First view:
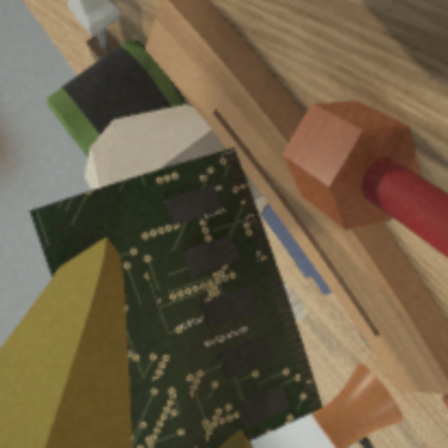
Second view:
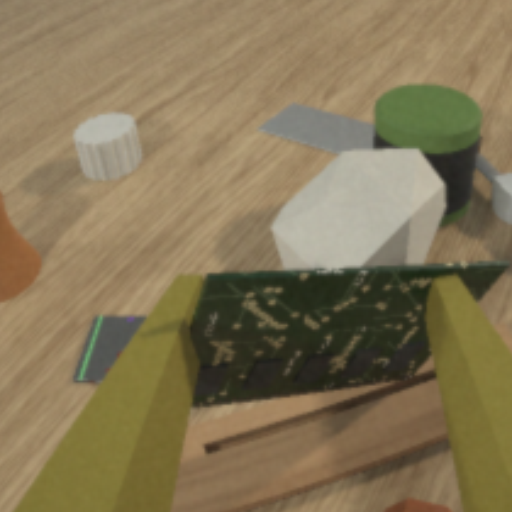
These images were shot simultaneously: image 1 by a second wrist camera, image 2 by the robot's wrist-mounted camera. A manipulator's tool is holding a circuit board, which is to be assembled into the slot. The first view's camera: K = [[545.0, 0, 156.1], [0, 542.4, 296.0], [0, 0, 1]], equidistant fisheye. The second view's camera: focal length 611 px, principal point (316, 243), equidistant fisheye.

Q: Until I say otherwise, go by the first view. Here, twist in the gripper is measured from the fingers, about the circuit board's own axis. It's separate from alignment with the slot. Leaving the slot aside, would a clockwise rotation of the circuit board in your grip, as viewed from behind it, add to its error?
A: No
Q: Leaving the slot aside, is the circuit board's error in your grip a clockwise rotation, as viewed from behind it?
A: No
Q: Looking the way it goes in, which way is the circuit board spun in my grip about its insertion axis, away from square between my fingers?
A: Counterclockwise
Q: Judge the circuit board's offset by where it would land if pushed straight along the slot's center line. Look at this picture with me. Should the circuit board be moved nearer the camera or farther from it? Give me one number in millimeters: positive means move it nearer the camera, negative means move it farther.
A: +4.8 mm
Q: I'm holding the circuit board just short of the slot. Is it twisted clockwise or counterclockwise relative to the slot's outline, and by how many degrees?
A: Clockwise, 3 degrees.
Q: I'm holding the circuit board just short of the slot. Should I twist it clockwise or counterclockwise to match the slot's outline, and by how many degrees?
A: Counterclockwise, 3 degrees.
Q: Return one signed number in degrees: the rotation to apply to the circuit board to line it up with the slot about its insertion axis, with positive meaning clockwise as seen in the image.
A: -3
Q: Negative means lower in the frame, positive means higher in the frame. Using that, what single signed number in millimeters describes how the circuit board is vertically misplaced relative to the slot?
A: -8.4 mm
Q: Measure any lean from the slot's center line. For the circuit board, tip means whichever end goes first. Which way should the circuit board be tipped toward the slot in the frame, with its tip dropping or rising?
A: rising
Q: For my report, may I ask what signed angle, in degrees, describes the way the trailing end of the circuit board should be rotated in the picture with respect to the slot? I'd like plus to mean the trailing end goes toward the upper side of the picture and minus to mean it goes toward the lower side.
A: -17°
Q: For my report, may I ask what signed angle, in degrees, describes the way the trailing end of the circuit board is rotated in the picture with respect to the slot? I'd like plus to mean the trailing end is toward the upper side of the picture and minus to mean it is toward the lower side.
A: +17°
